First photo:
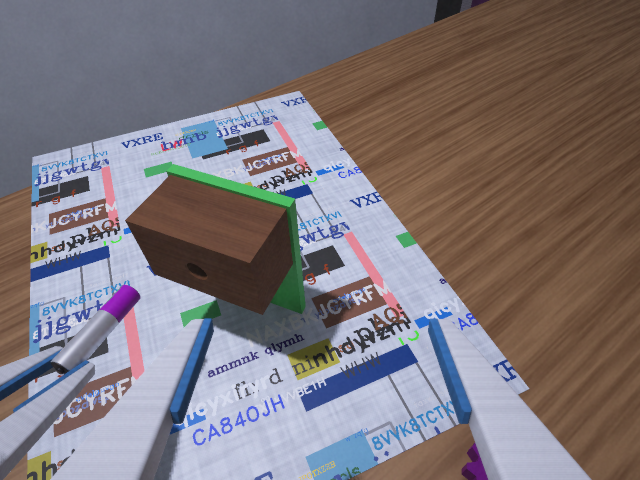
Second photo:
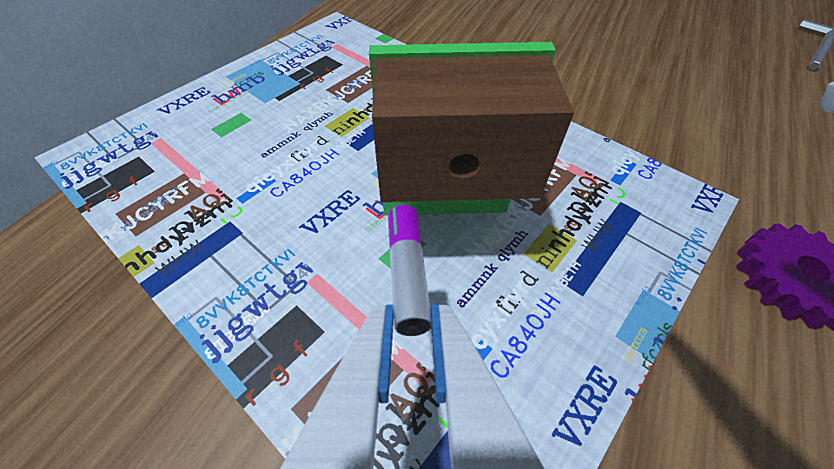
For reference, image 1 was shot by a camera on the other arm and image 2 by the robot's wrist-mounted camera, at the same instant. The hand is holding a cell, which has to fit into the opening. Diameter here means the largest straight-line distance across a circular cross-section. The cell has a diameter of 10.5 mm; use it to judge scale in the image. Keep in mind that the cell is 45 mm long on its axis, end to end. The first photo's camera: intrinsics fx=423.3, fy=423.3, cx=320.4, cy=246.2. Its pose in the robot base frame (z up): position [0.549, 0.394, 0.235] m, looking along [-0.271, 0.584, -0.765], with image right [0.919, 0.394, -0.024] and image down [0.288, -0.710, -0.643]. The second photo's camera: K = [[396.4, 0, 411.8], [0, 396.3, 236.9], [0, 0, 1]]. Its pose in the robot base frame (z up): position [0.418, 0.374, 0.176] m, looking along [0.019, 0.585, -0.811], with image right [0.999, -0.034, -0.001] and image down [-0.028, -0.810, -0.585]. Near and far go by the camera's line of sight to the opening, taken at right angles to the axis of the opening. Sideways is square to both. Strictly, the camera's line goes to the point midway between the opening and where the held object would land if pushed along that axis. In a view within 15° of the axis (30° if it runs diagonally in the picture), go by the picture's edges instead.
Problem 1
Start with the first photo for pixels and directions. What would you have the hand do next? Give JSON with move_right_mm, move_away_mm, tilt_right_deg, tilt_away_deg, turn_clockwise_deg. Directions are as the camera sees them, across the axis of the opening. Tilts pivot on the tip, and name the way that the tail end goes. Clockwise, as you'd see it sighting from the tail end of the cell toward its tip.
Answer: {"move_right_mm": 17.7, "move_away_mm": -15.7, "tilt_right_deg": 1, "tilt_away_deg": 7, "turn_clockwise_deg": 0}
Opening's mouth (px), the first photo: (196, 271)
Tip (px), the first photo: (131, 291)
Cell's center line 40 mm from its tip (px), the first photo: (68, 361)
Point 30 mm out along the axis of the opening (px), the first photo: (158, 321)
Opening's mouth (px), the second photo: (464, 166)
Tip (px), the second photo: (402, 215)
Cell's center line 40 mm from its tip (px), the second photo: (412, 315)
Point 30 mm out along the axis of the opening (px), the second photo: (474, 230)
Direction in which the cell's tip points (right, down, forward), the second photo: [-0.08, -0.74, 0.67]
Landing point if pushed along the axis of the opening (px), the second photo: (401, 172)
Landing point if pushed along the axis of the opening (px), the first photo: (158, 260)
